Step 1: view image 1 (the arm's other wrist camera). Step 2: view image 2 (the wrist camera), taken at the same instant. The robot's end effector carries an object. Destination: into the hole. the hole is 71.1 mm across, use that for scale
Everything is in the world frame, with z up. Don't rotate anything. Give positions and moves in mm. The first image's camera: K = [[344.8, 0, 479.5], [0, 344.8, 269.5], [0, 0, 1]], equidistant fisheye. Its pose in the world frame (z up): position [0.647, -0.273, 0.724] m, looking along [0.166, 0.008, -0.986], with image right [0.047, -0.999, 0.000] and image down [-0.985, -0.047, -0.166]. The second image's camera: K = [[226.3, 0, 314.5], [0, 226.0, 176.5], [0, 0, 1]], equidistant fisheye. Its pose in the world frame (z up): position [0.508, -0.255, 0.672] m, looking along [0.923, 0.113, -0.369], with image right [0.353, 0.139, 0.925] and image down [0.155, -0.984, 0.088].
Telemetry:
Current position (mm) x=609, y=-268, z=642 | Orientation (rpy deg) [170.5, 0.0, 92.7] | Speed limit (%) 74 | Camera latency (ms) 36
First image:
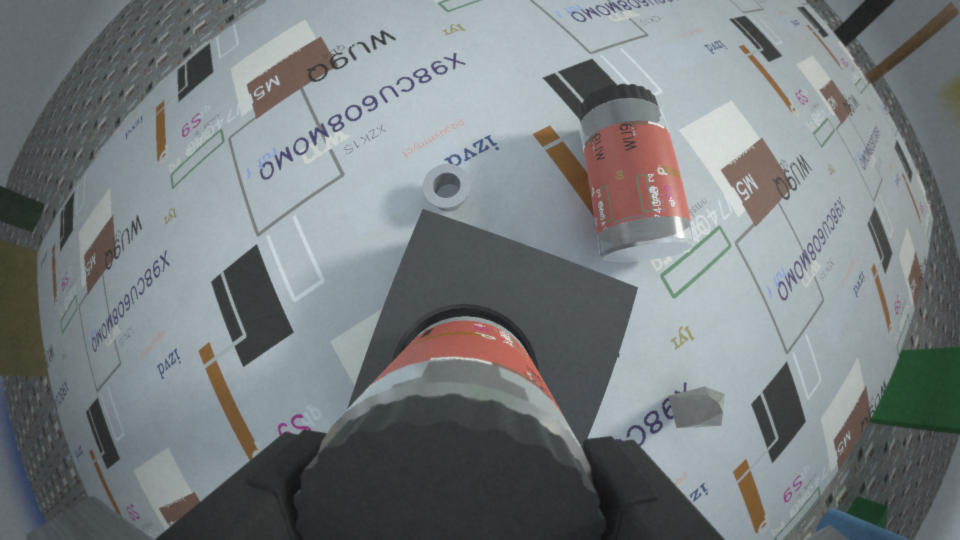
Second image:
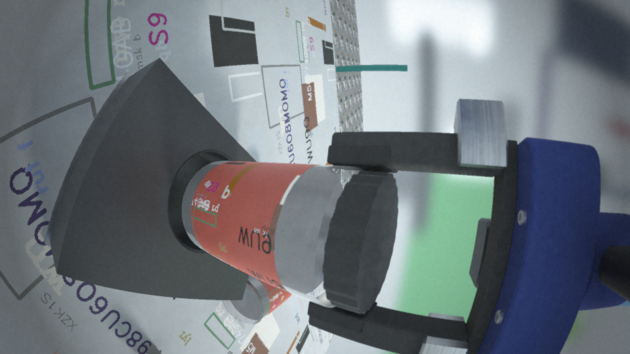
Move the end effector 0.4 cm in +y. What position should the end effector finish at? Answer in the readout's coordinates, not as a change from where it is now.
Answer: x=609, y=-264, z=642
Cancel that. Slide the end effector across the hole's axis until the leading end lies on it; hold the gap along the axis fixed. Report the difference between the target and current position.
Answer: x=0, y=2, z=0
